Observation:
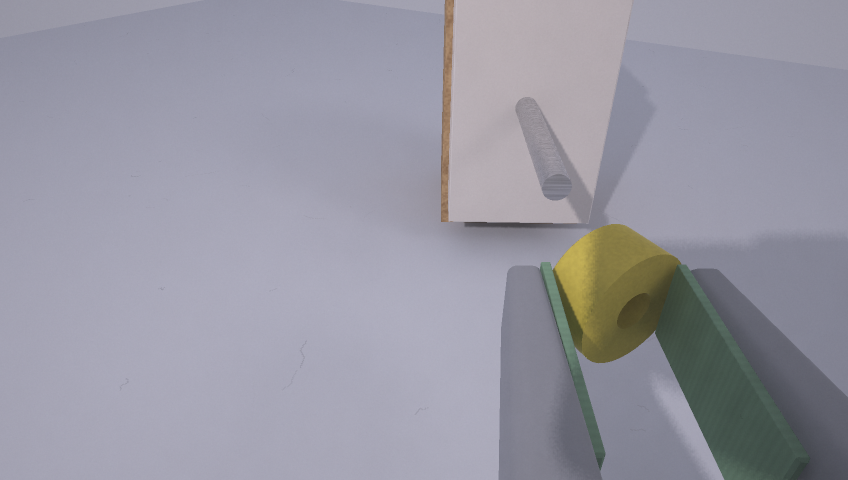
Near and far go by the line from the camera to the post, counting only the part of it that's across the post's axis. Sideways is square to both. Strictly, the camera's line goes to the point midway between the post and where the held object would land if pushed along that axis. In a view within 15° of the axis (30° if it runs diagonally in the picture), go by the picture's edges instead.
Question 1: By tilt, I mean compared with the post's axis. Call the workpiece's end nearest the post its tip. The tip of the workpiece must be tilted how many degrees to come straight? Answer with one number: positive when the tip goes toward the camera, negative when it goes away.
-14°
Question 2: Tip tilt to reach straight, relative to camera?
14° away from the camera.
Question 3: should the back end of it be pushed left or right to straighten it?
left
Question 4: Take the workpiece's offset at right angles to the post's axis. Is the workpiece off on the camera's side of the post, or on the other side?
the camera's side
